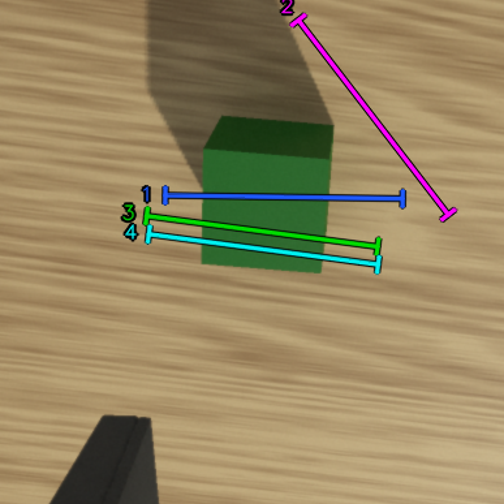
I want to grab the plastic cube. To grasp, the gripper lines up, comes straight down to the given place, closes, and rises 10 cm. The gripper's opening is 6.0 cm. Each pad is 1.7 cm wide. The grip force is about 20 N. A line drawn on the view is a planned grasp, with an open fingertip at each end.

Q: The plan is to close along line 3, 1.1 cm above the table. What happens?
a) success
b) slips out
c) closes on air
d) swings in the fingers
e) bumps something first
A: a
